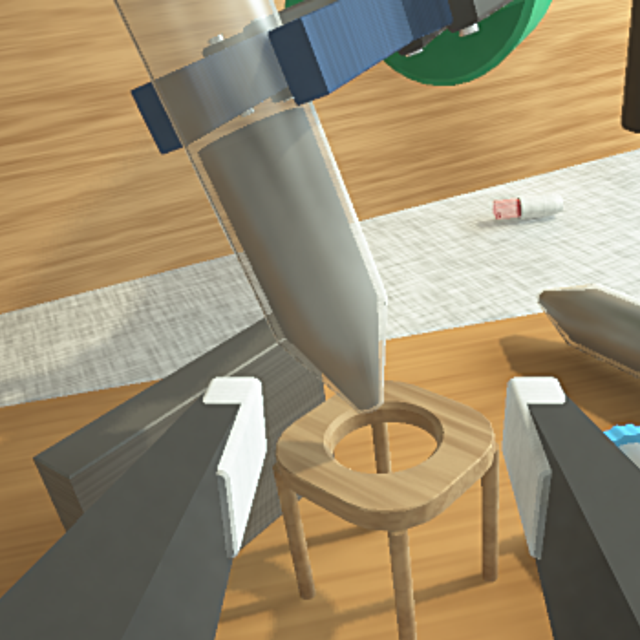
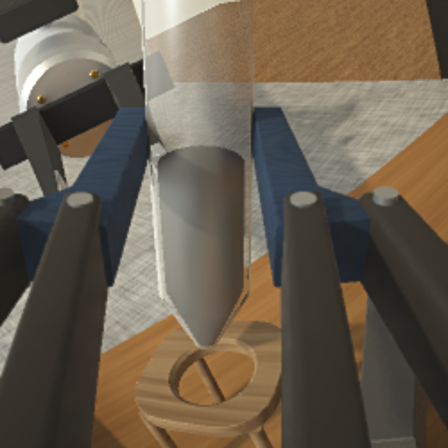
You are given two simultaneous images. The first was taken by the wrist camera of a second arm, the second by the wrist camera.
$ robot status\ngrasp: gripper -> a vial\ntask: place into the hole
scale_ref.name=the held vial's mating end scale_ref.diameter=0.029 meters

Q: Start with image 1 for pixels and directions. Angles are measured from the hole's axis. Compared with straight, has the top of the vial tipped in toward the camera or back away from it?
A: It has tipped 6.4 degrees back away from the camera.
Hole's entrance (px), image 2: (212, 370)
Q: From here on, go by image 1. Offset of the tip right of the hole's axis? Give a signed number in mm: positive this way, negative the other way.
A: -2.8
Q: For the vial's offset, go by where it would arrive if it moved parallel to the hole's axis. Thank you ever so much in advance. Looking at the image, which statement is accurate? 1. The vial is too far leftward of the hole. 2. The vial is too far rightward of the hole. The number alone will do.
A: 1
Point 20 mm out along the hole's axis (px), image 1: (377, 372)
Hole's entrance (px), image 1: (383, 435)
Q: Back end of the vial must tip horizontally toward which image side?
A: Right
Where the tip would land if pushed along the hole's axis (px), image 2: (216, 362)
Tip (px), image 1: (369, 405)
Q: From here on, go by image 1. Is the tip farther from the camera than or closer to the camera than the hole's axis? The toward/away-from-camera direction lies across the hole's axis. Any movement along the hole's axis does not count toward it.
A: Closer
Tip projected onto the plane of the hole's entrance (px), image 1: (373, 441)
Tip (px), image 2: (206, 342)
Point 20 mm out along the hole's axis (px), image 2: (194, 334)
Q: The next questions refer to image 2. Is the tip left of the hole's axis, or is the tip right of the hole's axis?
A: Right
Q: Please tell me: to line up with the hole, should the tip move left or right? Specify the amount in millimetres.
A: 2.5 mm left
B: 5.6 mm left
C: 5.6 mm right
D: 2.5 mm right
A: A
